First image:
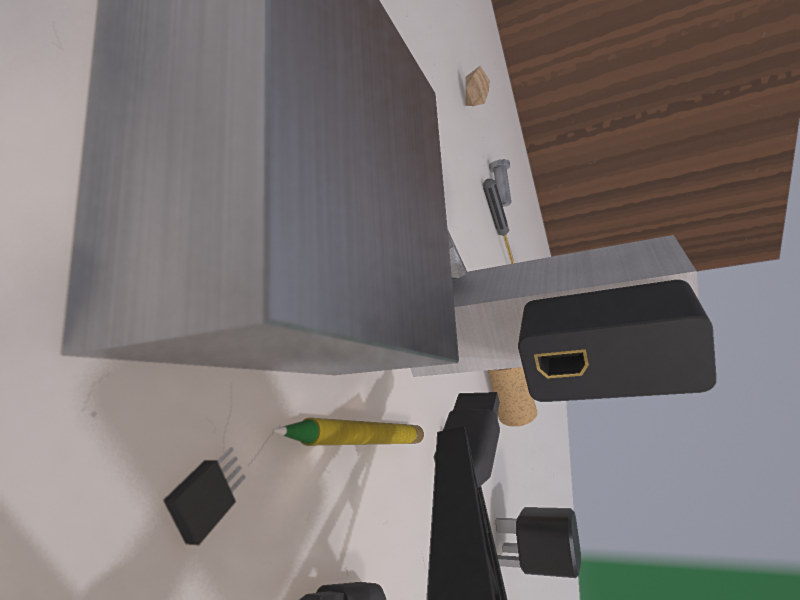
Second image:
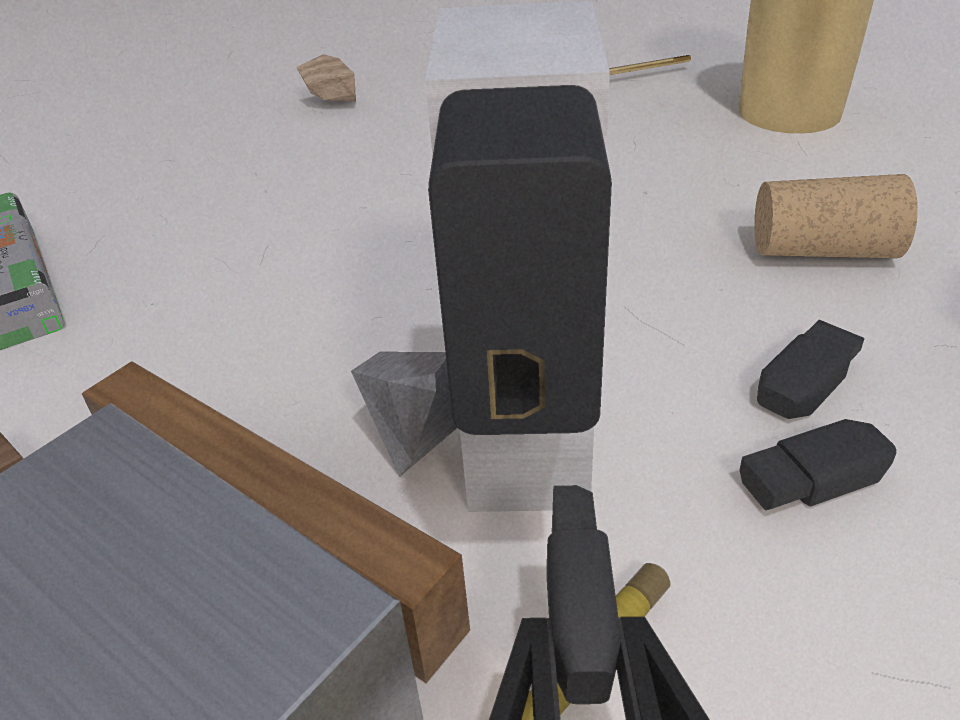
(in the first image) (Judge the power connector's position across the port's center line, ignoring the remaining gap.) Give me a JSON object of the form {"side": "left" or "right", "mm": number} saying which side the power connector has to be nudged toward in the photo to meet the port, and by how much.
{"side": "right", "mm": 25.5}
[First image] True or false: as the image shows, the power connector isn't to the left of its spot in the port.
False
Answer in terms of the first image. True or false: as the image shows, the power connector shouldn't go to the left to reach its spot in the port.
True
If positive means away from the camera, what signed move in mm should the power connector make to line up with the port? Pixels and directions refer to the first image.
-18.7 mm
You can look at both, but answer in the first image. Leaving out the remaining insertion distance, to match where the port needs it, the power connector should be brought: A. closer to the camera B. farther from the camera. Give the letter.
A
